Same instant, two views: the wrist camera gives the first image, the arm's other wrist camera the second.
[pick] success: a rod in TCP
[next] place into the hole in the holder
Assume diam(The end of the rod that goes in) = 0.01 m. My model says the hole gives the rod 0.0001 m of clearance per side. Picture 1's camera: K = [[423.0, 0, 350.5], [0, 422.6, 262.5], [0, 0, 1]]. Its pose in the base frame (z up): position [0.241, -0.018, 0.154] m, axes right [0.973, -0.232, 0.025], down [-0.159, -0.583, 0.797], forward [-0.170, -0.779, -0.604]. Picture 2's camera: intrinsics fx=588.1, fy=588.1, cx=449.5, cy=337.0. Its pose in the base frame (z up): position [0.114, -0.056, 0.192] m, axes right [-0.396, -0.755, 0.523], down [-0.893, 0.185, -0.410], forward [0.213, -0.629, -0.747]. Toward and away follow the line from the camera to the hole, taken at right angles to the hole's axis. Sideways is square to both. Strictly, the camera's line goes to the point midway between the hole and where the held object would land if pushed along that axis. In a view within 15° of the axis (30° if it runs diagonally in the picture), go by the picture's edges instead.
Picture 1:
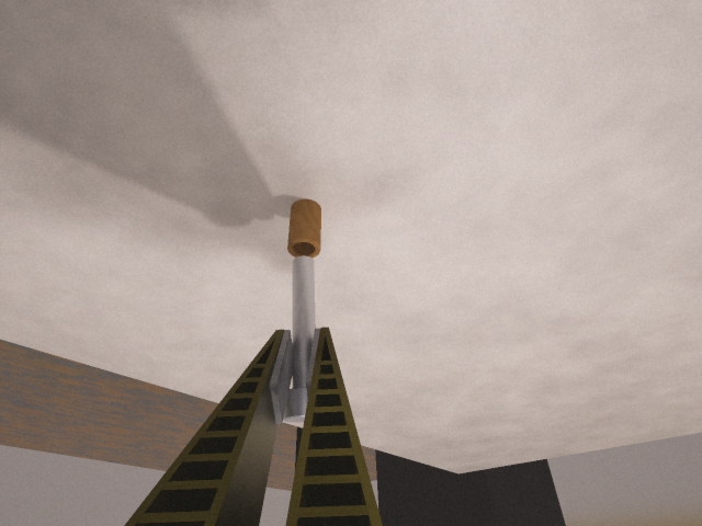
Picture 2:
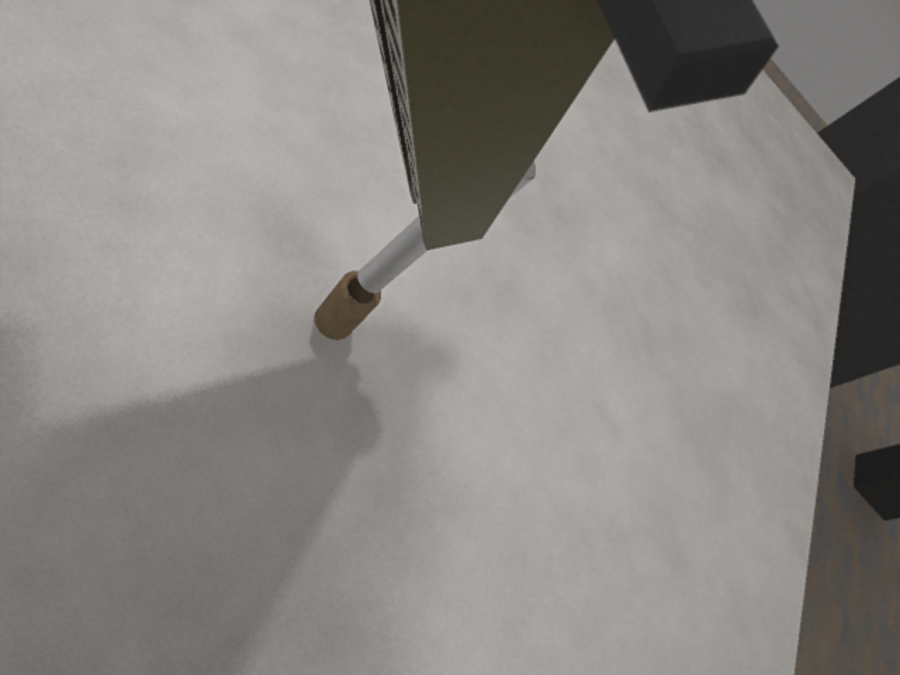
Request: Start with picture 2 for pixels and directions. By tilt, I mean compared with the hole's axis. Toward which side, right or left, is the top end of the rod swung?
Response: right
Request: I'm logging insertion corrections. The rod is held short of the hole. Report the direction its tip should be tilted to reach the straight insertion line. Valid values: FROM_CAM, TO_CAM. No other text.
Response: FROM_CAM
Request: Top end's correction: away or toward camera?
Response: toward
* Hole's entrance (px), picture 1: (304, 249)
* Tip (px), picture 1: (303, 261)
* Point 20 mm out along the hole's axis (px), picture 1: (302, 284)
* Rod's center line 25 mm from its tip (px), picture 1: (303, 311)
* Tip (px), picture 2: (369, 280)
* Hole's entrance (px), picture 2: (361, 289)
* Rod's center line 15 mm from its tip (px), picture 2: (395, 257)
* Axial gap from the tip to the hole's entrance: 7 mm
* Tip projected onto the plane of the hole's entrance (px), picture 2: (361, 289)
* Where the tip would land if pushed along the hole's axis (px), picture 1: (303, 249)
